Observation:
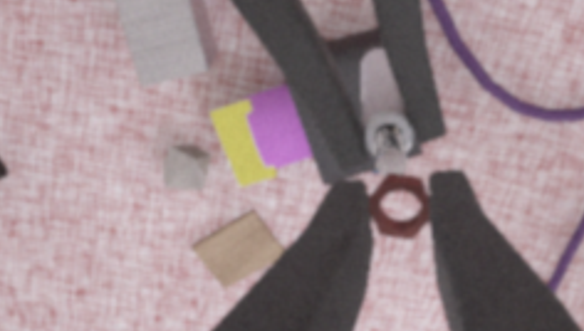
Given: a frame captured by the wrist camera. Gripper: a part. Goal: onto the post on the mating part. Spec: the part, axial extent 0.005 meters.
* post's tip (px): [392, 164]
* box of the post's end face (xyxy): [376, 149, 407, 178]
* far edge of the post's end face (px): [393, 178]
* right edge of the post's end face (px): [407, 162]
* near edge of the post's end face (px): [390, 149]
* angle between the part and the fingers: 0 degrees
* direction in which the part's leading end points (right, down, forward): [0.02, -0.39, 0.92]
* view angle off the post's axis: 22 degrees
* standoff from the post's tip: 14.9 mm
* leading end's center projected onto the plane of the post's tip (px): [396, 167]
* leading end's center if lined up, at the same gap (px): [396, 197]
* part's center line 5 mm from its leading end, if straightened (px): [402, 213]
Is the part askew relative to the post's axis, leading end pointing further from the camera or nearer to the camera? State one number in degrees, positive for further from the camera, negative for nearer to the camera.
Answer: 5
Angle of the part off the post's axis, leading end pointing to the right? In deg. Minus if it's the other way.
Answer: 4
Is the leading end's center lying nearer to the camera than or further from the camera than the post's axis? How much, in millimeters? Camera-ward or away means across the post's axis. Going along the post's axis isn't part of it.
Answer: 0.8 mm further
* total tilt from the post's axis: 6 degrees
